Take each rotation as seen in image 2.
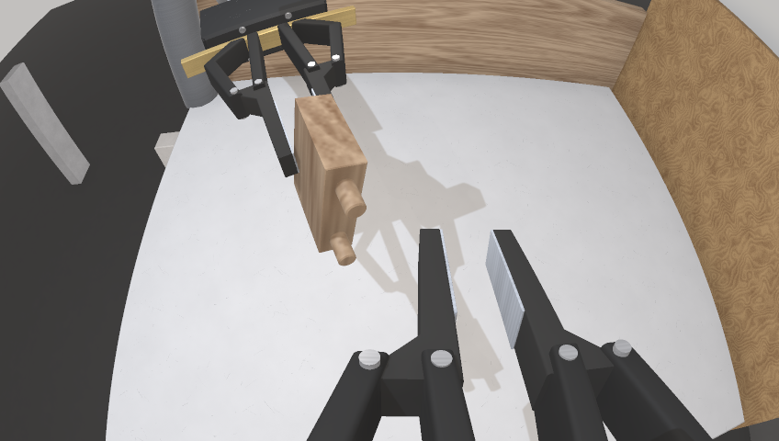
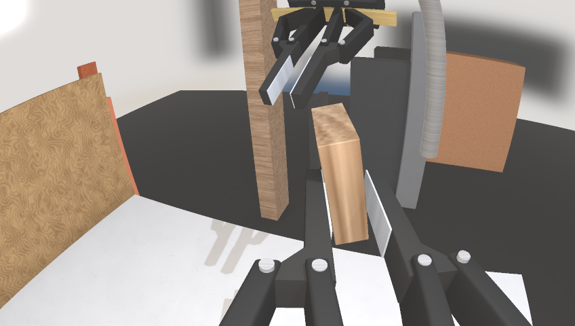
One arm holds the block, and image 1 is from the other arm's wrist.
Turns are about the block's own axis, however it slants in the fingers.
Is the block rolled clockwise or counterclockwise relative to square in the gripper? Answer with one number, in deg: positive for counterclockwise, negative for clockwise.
13.1

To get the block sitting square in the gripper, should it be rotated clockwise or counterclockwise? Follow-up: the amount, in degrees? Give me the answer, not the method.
13.1° clockwise
